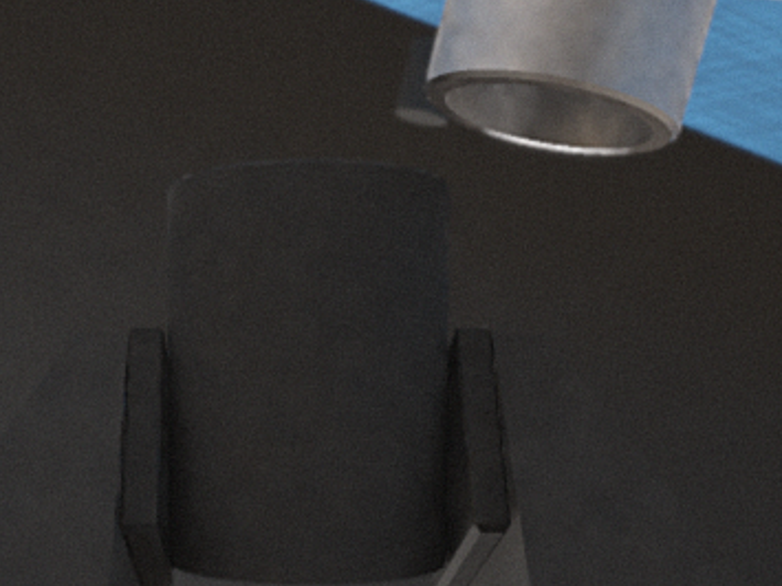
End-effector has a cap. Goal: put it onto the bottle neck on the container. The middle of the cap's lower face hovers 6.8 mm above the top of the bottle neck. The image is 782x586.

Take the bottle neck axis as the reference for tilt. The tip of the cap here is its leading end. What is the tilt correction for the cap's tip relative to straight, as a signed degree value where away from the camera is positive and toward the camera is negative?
-2°
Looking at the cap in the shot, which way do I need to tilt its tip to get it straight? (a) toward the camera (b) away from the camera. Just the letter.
a
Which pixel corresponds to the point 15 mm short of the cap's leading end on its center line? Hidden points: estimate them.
(306, 398)
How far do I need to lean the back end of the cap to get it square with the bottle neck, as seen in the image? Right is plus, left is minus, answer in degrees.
-14°
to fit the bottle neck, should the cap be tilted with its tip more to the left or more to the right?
right
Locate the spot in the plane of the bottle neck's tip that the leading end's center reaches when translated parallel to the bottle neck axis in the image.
(329, 95)
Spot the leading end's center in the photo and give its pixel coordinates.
(307, 191)
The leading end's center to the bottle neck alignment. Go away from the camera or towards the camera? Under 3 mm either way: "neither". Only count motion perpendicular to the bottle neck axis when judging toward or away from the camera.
towards
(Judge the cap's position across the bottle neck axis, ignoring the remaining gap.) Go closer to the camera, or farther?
Closer.
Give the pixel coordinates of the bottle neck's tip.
(546, 118)
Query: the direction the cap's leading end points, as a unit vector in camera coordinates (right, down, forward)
[0.00, -1.00, -0.07]
